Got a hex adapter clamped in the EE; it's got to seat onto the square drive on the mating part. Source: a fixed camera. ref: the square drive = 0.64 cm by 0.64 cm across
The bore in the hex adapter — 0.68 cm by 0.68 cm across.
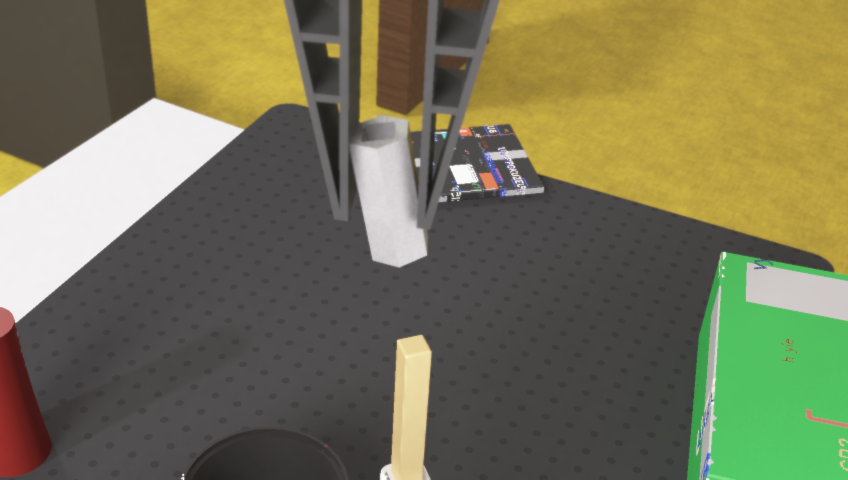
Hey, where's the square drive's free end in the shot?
(414, 345)
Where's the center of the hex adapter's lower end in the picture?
(400, 249)
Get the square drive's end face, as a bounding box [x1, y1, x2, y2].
[399, 334, 430, 355]
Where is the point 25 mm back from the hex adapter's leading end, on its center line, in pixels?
(381, 148)
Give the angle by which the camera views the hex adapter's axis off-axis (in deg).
55°
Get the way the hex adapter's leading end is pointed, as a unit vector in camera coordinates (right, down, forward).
[0.14, 0.81, 0.58]
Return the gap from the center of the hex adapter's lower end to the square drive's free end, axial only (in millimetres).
28 mm
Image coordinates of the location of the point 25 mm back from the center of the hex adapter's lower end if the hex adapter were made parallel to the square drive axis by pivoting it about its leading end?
(405, 149)
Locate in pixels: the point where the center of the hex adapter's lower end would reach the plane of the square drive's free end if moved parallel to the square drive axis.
(396, 348)
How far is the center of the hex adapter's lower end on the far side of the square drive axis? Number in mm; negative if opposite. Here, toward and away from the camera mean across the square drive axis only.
-1
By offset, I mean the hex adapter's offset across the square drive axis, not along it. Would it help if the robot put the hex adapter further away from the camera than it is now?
Yes
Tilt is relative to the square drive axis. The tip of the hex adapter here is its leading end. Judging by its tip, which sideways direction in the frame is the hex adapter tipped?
Right
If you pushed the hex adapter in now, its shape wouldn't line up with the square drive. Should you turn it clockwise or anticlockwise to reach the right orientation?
Turn it anticlockwise.
